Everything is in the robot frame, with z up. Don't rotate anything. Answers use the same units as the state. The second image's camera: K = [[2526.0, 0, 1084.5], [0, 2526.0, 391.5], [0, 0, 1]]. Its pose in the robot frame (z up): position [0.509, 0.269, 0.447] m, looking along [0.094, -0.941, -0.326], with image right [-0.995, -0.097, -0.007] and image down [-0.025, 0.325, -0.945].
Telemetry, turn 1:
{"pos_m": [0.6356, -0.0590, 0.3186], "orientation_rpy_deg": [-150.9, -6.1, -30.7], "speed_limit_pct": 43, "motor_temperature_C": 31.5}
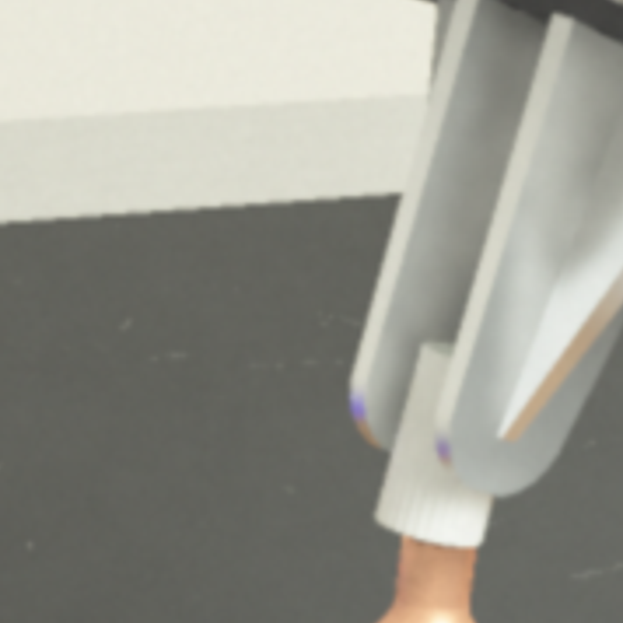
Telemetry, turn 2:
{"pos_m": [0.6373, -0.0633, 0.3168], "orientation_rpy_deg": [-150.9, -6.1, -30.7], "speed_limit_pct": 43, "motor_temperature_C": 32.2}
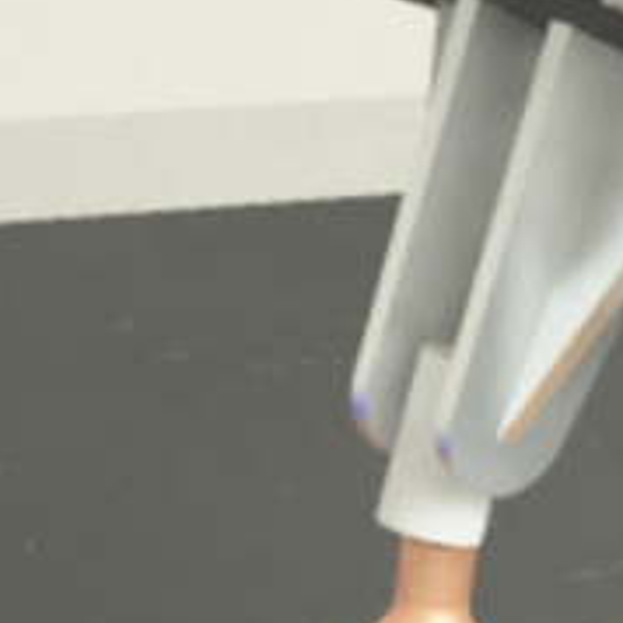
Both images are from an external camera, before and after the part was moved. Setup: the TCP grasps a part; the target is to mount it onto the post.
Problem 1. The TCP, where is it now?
[0.6373, -0.0633, 0.3168]

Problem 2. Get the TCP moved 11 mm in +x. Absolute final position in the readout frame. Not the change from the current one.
[0.6483, -0.0633, 0.3168]
